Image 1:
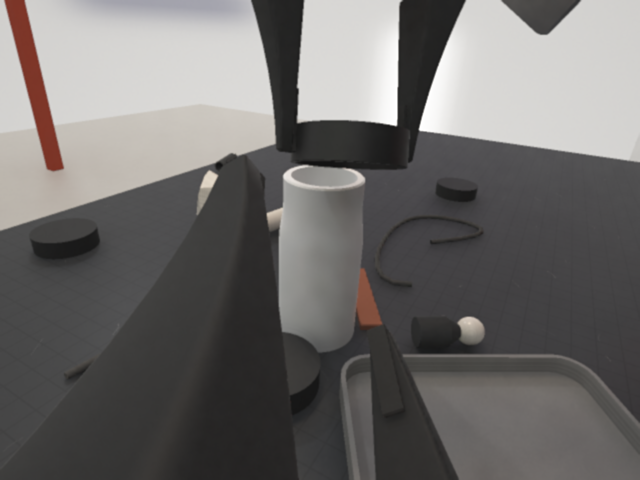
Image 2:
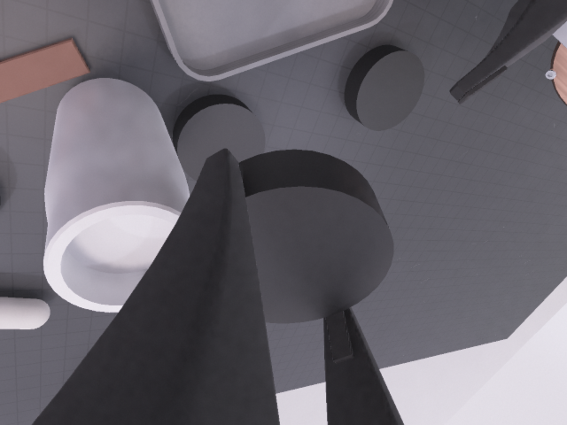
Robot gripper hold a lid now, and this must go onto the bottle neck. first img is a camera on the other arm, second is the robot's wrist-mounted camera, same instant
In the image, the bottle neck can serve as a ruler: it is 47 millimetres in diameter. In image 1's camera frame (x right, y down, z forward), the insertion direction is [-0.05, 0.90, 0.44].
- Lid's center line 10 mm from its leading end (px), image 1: [349, 142]
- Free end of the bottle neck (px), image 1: [324, 175]
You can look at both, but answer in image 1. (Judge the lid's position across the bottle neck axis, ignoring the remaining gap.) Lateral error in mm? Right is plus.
11.7 mm
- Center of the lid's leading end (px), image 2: [288, 226]
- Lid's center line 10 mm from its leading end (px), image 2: [291, 251]
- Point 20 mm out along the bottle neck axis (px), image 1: [326, 140]
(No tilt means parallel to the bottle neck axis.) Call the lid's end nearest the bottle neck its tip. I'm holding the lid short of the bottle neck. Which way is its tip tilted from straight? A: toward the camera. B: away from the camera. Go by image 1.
A
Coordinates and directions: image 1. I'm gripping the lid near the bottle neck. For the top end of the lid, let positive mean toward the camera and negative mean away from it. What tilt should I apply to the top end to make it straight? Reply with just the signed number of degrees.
19
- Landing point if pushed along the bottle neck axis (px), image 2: [264, 190]
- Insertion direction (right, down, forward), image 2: [-0.39, -0.57, 0.72]
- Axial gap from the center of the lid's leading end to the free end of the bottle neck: 20.1 mm
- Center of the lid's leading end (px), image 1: [348, 165]
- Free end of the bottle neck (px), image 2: [131, 263]
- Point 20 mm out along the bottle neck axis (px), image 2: [137, 311]
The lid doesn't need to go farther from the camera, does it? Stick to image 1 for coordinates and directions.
Yes, it does.
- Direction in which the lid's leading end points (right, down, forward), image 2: [-0.07, -0.65, 0.76]
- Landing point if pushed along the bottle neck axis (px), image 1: [345, 207]
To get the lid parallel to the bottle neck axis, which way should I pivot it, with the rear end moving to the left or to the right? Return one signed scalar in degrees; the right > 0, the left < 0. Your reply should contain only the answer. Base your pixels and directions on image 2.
19
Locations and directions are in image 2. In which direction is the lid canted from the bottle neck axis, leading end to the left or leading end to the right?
Right
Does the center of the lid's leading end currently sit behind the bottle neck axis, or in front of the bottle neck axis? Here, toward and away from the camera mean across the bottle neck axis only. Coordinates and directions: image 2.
In front
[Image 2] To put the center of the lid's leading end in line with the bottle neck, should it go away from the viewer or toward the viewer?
Away
